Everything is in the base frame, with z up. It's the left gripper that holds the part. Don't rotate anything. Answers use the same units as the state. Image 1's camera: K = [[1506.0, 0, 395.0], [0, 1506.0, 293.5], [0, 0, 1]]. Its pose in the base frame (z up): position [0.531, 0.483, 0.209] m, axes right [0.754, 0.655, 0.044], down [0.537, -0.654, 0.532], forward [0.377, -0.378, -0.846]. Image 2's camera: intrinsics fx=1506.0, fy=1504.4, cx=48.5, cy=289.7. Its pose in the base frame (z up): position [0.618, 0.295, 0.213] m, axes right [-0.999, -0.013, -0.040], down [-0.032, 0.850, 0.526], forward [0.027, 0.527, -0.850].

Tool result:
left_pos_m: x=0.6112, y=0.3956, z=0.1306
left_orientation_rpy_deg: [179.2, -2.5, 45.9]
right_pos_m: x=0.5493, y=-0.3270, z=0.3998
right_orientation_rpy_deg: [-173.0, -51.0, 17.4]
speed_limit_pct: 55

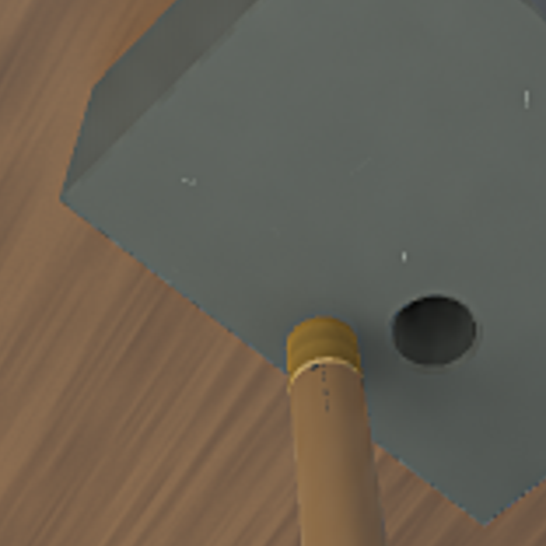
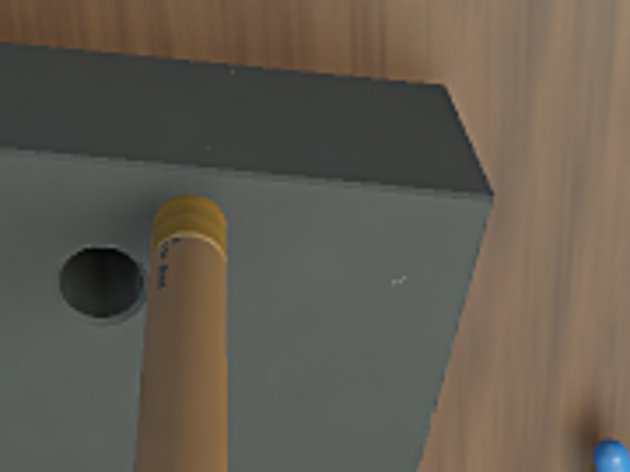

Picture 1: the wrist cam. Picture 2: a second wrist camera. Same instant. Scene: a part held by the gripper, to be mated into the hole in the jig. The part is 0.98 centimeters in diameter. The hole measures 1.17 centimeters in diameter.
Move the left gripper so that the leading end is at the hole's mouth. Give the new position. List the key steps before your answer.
Now at x=0.6112, y=0.3956, z=0.1306
Move by x=0.0115, y=0.0106, z=-0.0004
x: 0.6112 + 0.0115 = 0.6227
y: 0.3956 + 0.0106 = 0.4062
z: 0.1306 - 0.0004 = 0.1302
Answer: x=0.6227, y=0.4062, z=0.1302

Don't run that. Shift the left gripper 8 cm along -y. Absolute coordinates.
x=0.6112, y=0.3156, z=0.1306
